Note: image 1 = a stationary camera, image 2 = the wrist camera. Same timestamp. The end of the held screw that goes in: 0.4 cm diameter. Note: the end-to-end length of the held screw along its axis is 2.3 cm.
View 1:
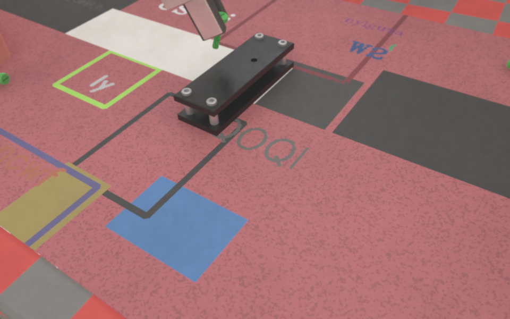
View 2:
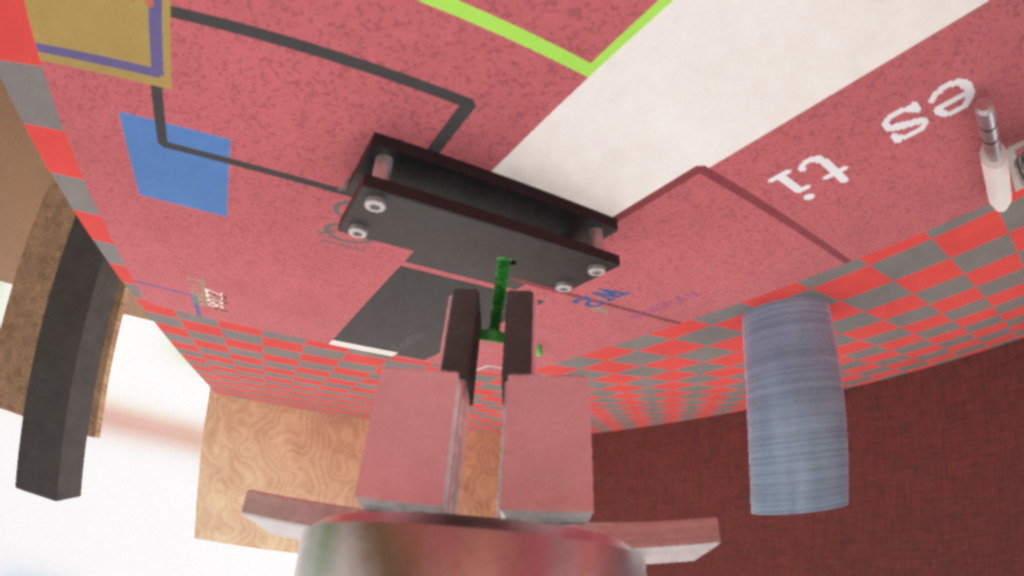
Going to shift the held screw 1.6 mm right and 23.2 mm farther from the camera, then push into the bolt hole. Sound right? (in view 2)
No. Swing the held screw's back end 5° right and 16° closer to the camera, pivoting on its tip. Then make that move, and slide it straight in.
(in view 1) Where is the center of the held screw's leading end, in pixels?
(215, 47)
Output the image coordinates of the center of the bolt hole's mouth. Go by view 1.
(254, 60)
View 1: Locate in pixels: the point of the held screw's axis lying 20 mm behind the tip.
(221, 19)
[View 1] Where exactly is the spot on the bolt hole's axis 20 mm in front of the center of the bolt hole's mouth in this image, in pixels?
(252, 30)
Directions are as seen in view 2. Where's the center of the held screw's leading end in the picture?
(504, 258)
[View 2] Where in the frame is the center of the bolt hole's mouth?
(509, 262)
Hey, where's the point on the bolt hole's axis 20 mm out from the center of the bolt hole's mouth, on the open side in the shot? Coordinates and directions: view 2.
(507, 321)
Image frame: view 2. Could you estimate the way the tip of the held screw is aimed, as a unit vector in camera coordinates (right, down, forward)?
[0.14, -0.99, 0.09]
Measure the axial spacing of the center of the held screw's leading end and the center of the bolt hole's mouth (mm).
9.5 mm
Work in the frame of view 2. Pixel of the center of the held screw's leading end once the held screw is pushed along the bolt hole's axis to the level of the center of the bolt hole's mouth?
(506, 228)
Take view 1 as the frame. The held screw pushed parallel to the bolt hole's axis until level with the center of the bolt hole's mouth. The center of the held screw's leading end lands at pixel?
(216, 61)
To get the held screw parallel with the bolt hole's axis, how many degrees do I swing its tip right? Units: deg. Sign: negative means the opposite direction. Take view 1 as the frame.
+15
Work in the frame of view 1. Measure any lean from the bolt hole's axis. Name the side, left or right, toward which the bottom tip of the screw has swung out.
left
